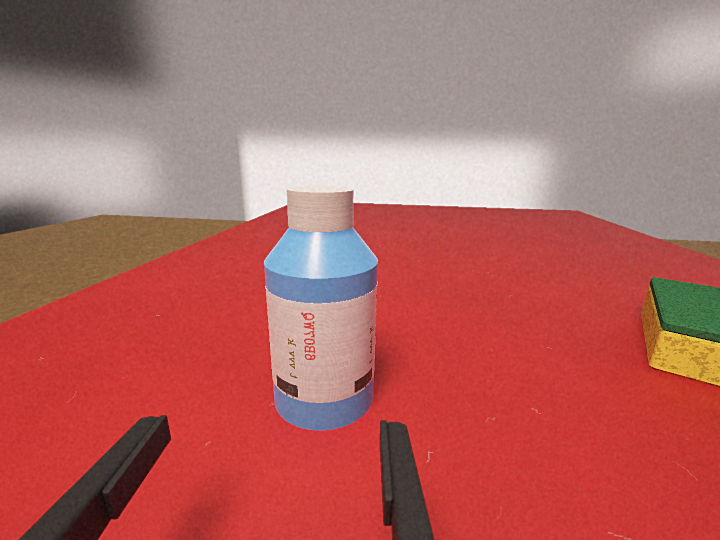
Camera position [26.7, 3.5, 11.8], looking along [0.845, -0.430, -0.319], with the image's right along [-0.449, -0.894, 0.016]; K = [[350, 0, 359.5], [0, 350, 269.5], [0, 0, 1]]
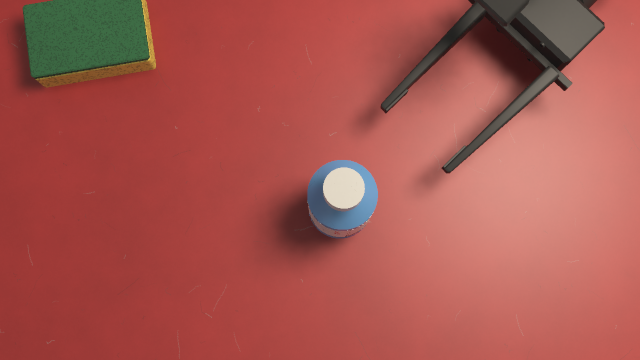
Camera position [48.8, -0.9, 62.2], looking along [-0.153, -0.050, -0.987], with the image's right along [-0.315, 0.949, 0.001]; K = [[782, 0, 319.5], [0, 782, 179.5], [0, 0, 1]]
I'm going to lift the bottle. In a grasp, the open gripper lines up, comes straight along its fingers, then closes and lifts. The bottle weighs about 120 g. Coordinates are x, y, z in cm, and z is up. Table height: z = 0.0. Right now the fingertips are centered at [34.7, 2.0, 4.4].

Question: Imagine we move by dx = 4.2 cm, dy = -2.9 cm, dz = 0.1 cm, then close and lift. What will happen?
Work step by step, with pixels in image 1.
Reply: Open fingertips: [250, 334] and [391, 337]
Their height above the table: 4.5 cm
Way in: clear.
The fingers overlap it by 0.4 cm from their tips.
They only catch its edge, so the first finger pushes it aside.
Answer: A finger catches its edge, and pushes it aside.

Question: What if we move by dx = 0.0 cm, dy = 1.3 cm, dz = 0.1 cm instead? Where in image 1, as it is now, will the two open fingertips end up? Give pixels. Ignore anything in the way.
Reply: [115, 438] and [338, 443]

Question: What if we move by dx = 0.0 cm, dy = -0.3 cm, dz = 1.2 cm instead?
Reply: [175, 388] and [390, 392]

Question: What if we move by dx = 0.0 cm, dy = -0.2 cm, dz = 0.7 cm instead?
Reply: [174, 403] and [386, 408]

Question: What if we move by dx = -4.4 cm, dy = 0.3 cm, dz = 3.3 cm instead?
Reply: [107, 456] and [526, 466]

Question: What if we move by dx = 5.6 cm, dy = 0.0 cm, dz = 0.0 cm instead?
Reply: [171, 336] and [312, 339]

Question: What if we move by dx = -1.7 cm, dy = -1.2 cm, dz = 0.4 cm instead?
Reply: [221, 444] and [456, 450]

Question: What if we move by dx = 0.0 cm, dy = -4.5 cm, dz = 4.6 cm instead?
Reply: [319, 252] and [519, 256]
